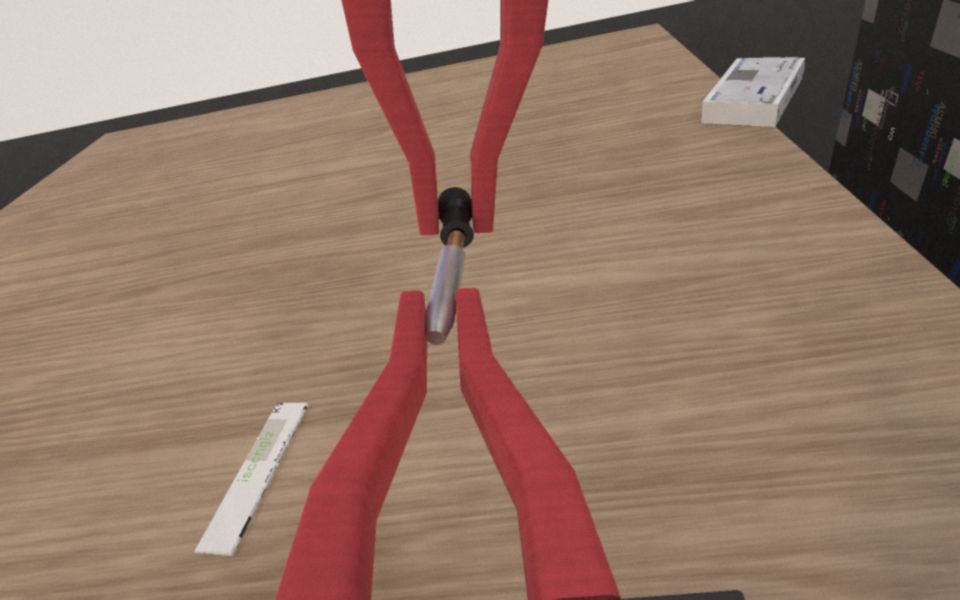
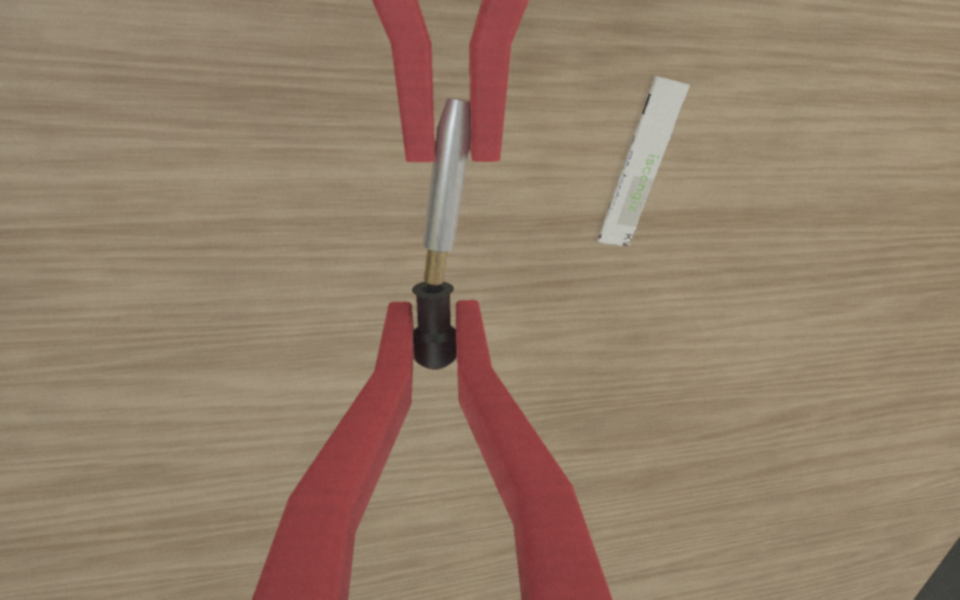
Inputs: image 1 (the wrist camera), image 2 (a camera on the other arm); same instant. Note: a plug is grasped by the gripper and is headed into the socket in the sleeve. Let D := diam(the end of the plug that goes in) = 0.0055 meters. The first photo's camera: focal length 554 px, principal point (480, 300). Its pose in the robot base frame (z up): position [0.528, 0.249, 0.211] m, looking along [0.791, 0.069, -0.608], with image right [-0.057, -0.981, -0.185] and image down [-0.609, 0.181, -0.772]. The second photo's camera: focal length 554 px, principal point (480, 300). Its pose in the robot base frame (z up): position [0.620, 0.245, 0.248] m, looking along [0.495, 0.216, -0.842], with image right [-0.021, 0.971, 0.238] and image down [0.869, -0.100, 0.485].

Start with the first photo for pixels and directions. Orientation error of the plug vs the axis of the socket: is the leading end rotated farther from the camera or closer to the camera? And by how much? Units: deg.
1° closer

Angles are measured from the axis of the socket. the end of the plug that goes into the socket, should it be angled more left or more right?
left

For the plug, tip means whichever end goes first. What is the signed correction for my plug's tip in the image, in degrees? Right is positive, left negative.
-9°
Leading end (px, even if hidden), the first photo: (456, 235)
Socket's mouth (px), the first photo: (456, 235)
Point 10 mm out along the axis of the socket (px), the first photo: (458, 252)
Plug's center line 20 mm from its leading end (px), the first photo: (449, 272)
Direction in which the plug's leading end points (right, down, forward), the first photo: [0.09, -0.67, 0.74]
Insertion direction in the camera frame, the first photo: [-0.07, -0.66, 0.75]
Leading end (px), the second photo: (432, 283)
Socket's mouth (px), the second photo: (432, 289)
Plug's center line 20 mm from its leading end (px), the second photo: (442, 213)
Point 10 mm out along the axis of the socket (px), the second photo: (431, 255)
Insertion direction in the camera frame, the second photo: [-0.01, 0.90, 0.44]
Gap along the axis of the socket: 2.6 mm
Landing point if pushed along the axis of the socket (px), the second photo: (433, 291)
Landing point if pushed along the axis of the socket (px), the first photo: (456, 231)

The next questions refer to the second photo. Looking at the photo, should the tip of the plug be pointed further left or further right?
It should be pointed further right.

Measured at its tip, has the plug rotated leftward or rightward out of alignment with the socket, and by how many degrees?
Leftward, 9°
